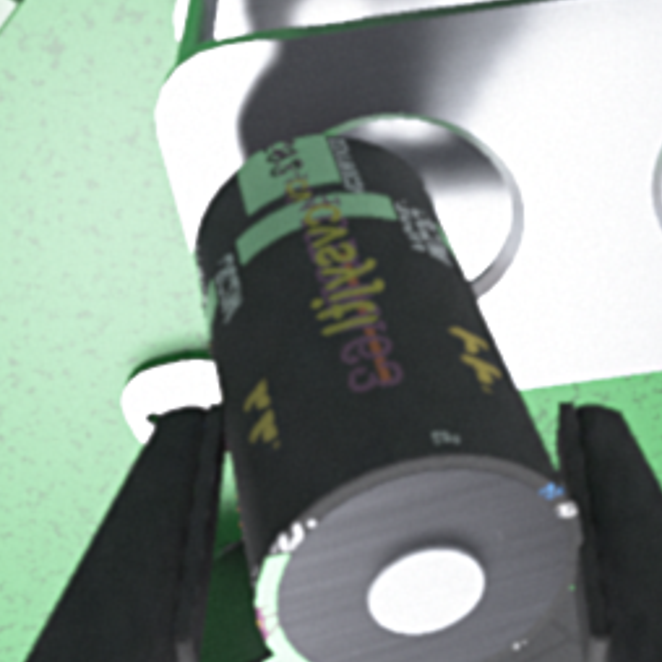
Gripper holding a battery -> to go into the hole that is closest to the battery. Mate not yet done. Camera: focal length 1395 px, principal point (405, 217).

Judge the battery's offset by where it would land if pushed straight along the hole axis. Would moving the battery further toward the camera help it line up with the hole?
No
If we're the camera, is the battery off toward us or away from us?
toward us
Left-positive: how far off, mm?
11.1 mm
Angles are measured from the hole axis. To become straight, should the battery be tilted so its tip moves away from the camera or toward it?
It should be tilted so its tip moves toward the camera.
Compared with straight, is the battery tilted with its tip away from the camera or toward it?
It's tilted with its tip away from the camera.
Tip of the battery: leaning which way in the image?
Left
